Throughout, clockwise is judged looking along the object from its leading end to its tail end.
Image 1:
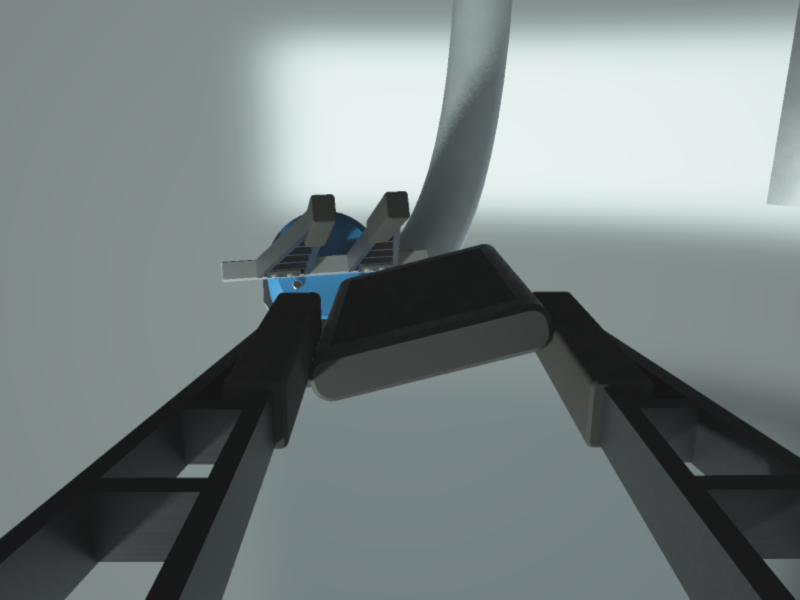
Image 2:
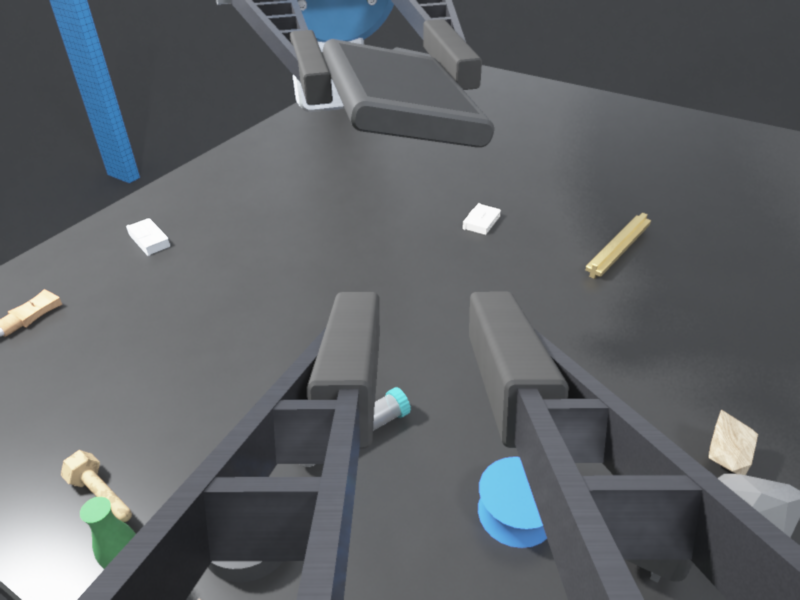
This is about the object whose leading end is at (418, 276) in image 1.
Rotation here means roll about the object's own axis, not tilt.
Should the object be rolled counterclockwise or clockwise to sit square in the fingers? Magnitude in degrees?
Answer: 14° counterclockwise
